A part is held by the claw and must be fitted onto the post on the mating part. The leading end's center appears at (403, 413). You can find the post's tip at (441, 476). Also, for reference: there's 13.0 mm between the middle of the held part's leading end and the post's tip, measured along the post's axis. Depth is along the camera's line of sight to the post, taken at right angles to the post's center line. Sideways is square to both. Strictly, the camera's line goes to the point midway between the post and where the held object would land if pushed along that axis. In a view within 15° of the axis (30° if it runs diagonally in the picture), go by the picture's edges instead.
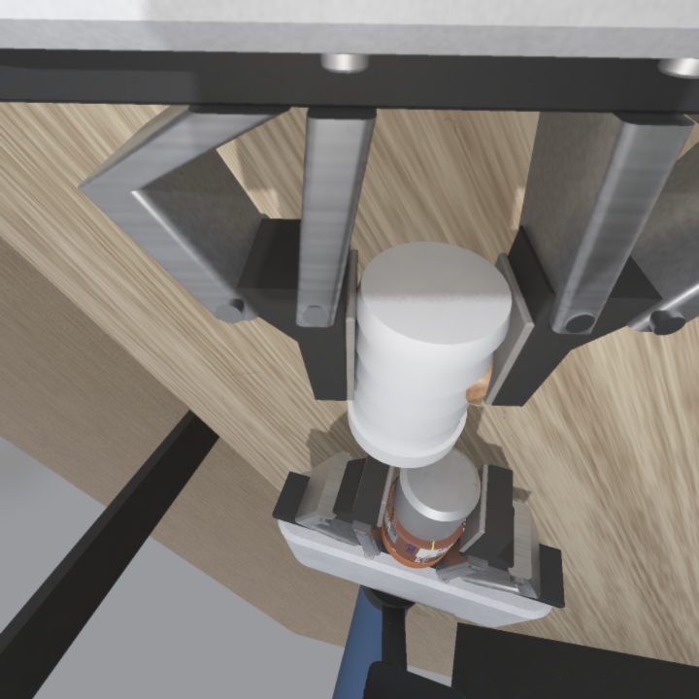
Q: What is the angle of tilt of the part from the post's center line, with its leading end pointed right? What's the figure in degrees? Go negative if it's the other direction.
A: -1
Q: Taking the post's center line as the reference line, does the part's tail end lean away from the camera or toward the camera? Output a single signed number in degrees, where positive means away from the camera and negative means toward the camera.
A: -2
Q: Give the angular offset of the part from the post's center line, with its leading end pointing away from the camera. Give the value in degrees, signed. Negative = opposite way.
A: 2
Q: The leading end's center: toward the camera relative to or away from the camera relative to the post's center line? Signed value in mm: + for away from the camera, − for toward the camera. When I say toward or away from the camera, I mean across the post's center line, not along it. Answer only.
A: 9.0
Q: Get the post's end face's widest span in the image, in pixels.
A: 73 px
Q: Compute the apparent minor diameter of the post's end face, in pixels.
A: 62 px
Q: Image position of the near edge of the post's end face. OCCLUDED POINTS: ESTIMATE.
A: (431, 509)
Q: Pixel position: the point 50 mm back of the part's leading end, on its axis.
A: (433, 294)
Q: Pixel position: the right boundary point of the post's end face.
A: (475, 490)
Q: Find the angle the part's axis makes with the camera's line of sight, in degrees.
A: 29°
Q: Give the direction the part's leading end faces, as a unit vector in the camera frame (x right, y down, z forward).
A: [-0.01, 0.61, 0.79]
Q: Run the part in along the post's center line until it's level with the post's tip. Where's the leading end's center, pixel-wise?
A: (399, 433)
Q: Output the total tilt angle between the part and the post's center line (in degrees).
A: 2°
